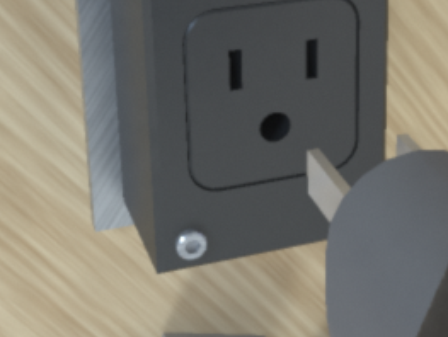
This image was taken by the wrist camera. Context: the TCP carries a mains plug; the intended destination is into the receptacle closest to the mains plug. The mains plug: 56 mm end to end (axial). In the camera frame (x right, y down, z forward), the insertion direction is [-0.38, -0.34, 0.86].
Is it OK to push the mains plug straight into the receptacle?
Yes. It's lined up and straight, so slide it straight in.
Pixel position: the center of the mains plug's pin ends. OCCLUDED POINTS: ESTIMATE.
[356, 195]
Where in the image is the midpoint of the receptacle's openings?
[274, 93]
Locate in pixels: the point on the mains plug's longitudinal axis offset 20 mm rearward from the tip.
[417, 269]
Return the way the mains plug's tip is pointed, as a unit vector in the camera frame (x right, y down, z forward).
[-0.38, -0.34, 0.86]
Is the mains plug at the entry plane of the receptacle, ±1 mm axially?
No
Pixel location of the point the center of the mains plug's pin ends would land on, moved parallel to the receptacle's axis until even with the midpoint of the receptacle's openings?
[274, 94]
